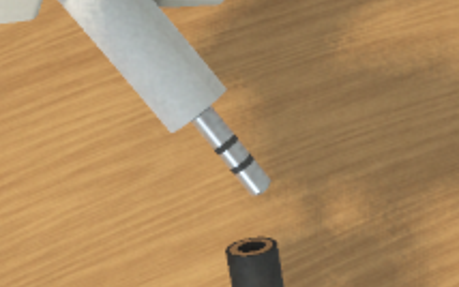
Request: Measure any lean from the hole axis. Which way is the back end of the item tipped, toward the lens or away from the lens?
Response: Away from the lens
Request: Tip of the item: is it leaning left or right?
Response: Right.
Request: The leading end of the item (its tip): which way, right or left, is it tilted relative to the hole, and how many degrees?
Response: Right, 29°
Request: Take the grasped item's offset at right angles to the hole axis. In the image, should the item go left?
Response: Yes
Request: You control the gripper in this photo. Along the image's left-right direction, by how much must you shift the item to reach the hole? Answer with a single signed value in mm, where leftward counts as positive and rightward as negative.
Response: +2.8 mm
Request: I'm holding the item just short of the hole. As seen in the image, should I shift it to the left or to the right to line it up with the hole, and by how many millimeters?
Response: To the left, 2.8 mm
